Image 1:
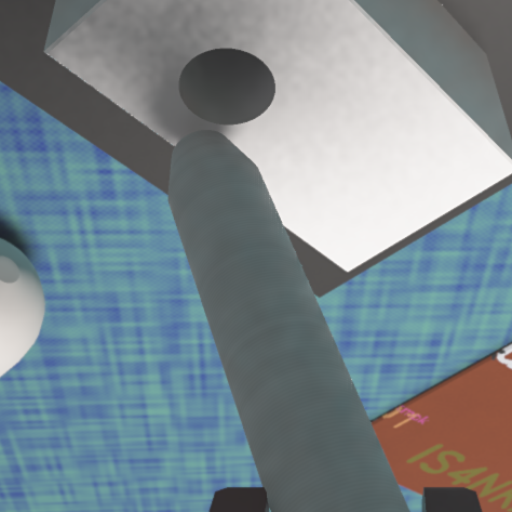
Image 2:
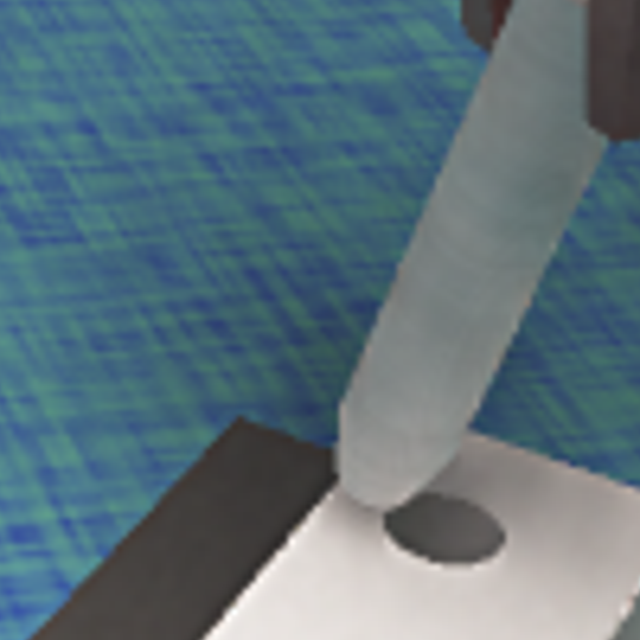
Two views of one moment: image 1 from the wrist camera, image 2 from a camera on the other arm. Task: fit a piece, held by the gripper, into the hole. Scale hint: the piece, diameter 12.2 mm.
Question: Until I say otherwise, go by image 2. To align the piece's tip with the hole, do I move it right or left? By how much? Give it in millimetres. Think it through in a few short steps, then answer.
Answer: Tip at [375, 477], hole at [443, 529]
Gap along the axis ≈ 4.9 mm
Pushed straight in, it lands at [367, 517]
Its miss has a component of 77.6 px left
Scale that way ≈ 9.88 px/mm
Offset = 77.6 / 9.88 = 7.9 mm
Answer: 7.9 mm right
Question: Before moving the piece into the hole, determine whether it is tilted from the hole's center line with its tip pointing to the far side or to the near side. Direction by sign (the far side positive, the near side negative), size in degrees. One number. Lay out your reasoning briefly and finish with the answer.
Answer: If it were straight, the piece would be seen about 57° from end-on
It's seen about 45° from end-on
Its rear end leans 57 - 45 = 12° to the near side, so its tip points to the far side
Answer: 12
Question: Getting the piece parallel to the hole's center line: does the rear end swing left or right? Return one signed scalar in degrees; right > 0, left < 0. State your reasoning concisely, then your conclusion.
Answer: Tip at [375, 477]
50 mm back along its center line: [552, 94]
If it were straight, that would be at [472, 7]
The difference has a component of 96.7 px right
At about 11.69 px/mm, that's 96.7 / 11.69 = 8.3 mm
Its rear end leans asin(8.3 / 50) = 10° that way, so its tip points left
Answer: -10
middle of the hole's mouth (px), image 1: [227, 88]
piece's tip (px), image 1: [201, 153]
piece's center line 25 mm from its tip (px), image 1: [254, 290]
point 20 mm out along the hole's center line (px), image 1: [225, 196]
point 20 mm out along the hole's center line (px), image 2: [482, 361]
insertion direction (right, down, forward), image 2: [-0.07, 0.75, 0.66]
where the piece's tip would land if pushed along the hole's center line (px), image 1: [202, 129]
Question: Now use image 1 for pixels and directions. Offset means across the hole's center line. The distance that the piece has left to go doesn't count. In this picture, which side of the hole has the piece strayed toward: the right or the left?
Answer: It has strayed toward the left.
